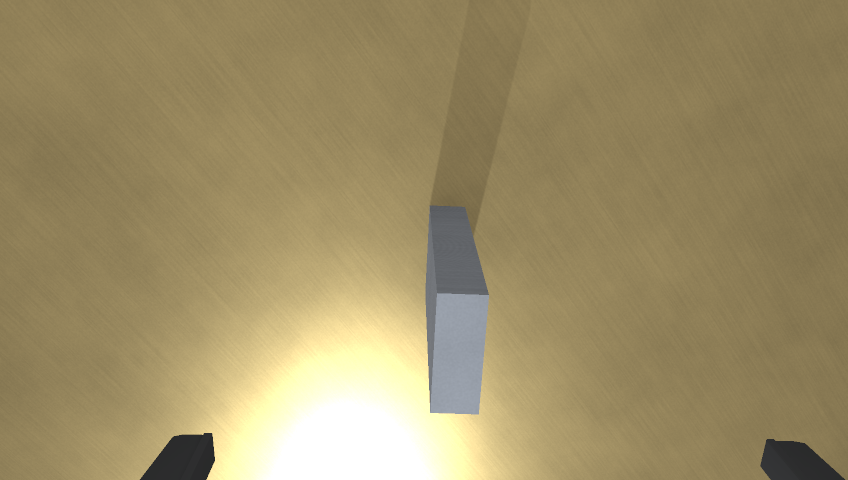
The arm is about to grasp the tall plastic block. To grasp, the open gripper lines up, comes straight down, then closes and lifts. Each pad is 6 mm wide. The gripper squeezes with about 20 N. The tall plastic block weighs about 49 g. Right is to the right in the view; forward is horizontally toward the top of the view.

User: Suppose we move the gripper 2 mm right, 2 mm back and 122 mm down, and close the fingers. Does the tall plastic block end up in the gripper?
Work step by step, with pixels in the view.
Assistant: Open fingertips: [317, 245] and [600, 250]
Their height above the table: 33 mm
Way in: clear.
The fingers overlap it by 58 mm from their tips.
Width at the pads: 15 mm
Once gripped, the pads press on it head-on.
Weight: about 49 g
Center of mass: [450, 293], 13 mm horizontally from the middle of where it's gripped
The pads can hold that.
Answer: Yes.
